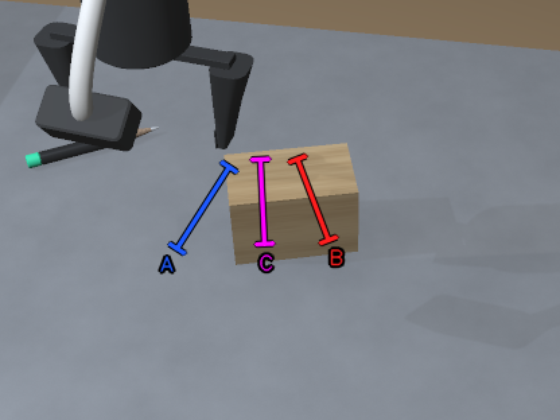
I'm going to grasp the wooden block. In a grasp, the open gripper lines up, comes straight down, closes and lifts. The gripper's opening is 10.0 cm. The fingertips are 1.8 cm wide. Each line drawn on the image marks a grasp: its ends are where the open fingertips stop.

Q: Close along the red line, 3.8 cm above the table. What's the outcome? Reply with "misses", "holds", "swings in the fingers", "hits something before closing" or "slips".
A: holds
